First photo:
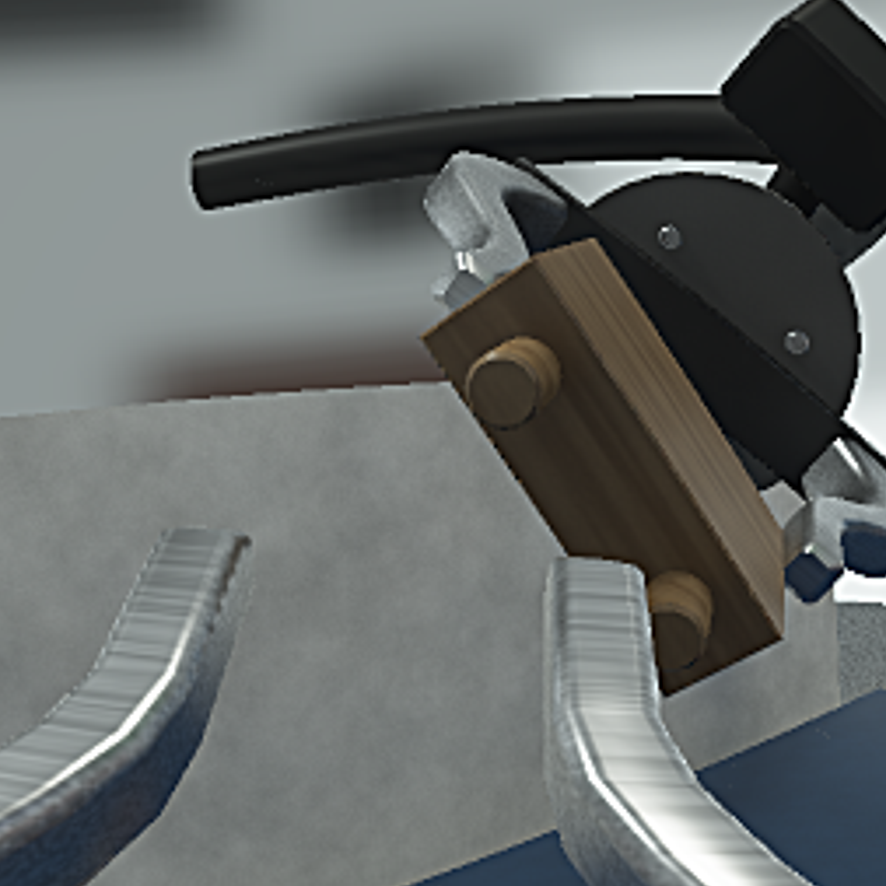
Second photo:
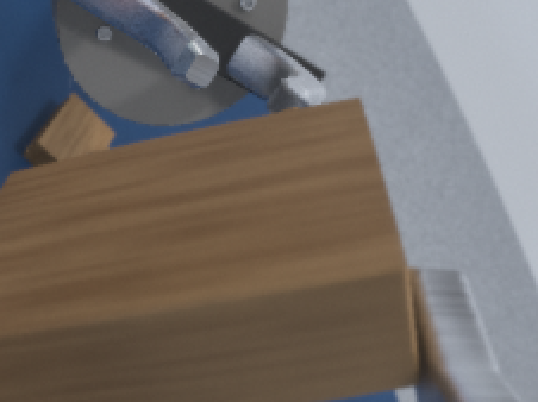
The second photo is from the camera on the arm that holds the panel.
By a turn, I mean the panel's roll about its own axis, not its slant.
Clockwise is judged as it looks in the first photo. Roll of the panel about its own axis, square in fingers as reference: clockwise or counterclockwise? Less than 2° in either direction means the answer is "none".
clockwise

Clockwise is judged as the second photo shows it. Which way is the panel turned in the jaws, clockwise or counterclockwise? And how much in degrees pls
counterclockwise, 18°

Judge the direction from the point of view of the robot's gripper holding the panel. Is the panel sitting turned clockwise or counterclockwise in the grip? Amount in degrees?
counterclockwise, 18°

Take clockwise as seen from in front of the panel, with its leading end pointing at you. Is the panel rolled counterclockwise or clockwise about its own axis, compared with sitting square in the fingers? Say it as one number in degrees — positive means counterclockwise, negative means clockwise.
-18
